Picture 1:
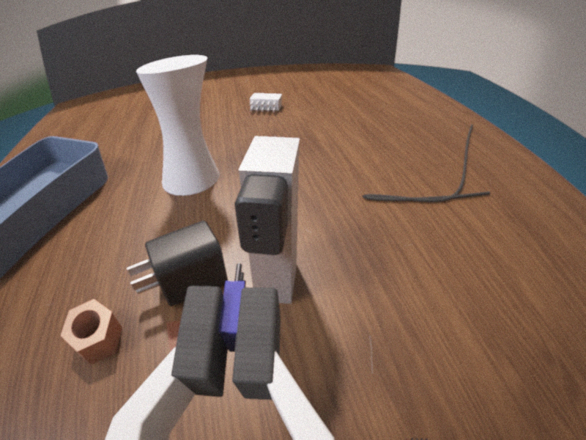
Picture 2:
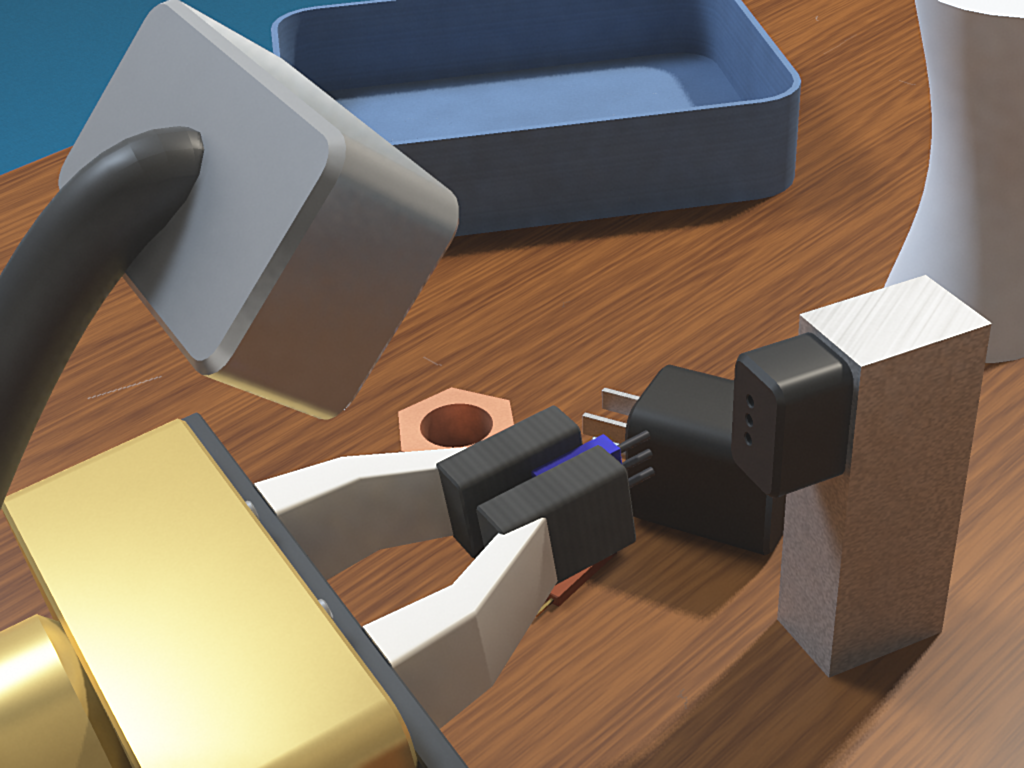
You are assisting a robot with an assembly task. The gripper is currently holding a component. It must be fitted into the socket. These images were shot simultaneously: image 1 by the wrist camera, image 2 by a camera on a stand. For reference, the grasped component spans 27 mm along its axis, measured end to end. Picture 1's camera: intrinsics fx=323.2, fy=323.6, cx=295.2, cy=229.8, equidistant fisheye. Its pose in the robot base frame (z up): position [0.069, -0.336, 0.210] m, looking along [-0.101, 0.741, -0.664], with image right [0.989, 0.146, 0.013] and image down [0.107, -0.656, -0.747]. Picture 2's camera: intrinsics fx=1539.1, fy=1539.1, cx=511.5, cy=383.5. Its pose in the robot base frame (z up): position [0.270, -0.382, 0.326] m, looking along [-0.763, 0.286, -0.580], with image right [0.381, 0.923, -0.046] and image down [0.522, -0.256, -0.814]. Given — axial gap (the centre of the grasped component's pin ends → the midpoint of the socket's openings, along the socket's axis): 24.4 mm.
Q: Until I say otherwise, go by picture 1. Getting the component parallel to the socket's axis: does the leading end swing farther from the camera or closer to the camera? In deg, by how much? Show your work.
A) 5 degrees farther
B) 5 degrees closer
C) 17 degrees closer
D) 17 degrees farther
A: If it were straight, the component would be seen about 51° from end-on
It's seen about 56° from end-on
Its back end leans 56 - 51 = 5° farther from the camera, so its leading end points closer to the camera
Final answer: A

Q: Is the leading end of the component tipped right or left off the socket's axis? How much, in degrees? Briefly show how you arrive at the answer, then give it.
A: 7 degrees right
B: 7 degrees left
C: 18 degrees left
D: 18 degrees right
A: Leading end at (241, 273)
20 mm back along its center line: (235, 324)
If it were straight, that would be at (228, 320)
The difference has a component of 7.9 px right
At about 3.14 px/mm, that's 7.9 / 3.14 = 2.5 mm
Its back end leans asin(2.5 / 20) = 7° that way, so its leading end points left
Final answer: B

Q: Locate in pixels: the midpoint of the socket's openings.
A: (254, 228)

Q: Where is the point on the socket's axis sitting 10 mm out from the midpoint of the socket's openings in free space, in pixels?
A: (249, 245)

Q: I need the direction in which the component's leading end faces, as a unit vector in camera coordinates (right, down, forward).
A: [0.00, -0.74, 0.67]

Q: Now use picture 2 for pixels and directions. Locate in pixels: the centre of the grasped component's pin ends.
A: (650, 453)

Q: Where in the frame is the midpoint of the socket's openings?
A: (749, 420)

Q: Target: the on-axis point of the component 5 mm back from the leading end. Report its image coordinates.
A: (630, 463)

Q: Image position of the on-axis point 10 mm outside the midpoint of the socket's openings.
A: (709, 433)

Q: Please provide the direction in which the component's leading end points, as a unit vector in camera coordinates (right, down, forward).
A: [0.85, -0.41, 0.33]

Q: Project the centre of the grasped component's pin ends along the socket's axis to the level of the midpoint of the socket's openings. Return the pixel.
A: (748, 420)

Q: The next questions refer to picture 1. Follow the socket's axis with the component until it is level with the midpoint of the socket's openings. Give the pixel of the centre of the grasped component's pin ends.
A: (254, 228)
